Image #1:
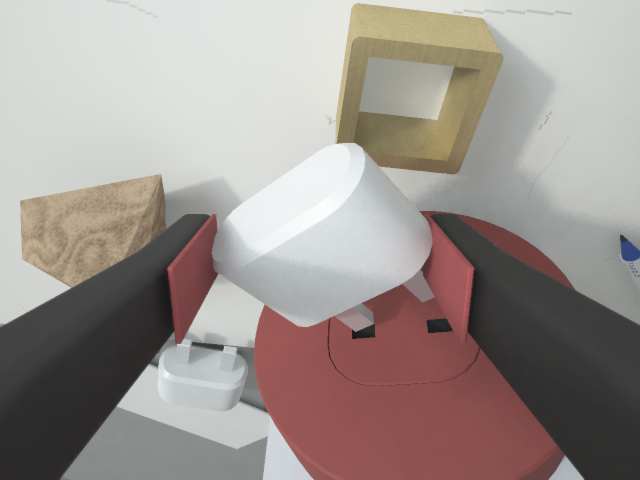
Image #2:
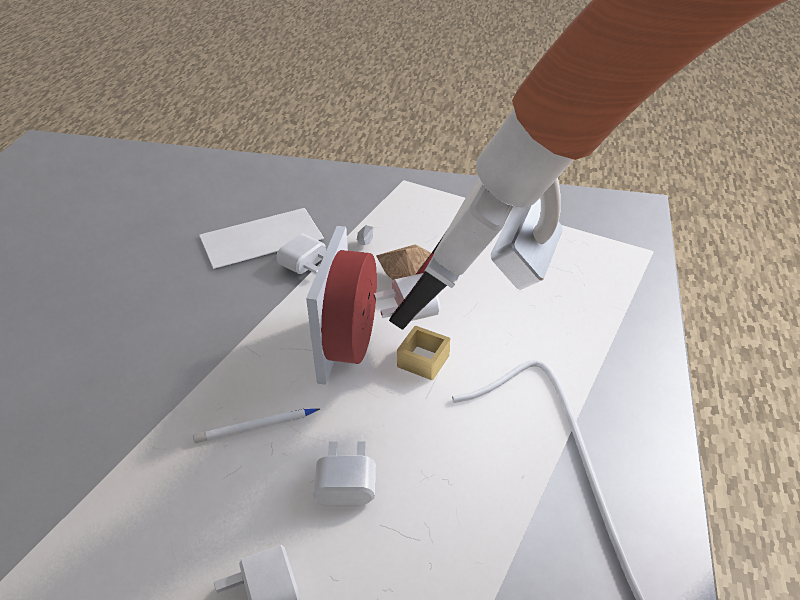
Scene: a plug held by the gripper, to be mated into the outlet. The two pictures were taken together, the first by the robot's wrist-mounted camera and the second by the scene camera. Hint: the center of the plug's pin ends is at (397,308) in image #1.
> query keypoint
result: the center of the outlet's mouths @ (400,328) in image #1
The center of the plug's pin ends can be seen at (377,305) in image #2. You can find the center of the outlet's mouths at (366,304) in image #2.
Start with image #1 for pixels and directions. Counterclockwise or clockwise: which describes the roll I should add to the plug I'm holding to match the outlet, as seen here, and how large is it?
Clockwise, 2.5°.

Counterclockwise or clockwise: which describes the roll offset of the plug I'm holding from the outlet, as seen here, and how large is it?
Counterclockwise, 2.5°.

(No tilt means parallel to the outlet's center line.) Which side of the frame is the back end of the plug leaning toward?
Left

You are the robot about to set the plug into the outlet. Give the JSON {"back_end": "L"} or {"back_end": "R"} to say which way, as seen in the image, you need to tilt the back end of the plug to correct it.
{"back_end": "R"}
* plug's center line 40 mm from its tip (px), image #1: (303,228)
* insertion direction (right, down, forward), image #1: [0.21, 0.69, 0.70]
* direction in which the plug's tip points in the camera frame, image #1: [0.63, 0.54, 0.55]
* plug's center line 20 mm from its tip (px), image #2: (400,300)
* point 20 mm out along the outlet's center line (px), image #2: (389,307)
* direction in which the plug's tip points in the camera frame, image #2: [-0.96, 0.22, -0.20]
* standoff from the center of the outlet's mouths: 10.2 mm
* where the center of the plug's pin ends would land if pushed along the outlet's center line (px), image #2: (366,304)
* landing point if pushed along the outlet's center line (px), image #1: (400,328)
